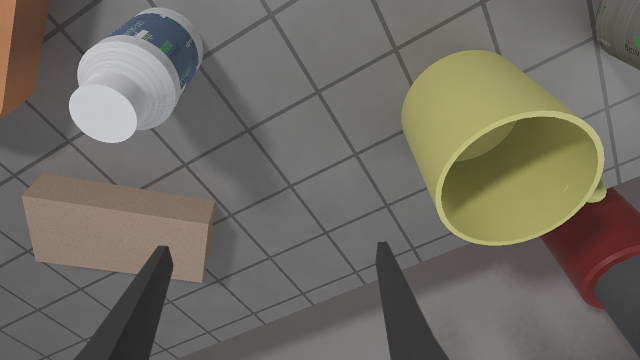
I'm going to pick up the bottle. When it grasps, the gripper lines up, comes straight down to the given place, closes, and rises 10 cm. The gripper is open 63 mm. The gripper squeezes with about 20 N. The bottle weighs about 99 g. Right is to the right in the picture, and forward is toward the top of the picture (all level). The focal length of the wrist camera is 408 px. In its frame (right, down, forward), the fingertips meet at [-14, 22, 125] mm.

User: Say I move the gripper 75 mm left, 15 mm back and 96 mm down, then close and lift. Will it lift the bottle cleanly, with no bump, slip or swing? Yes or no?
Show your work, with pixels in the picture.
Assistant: Open fingertips: [79, 144] and [202, 143]
Their height above the table: 77 mm
Way in: clear.
Between the pads: nothing. They close 6 mm to the side of it.
Answer: No
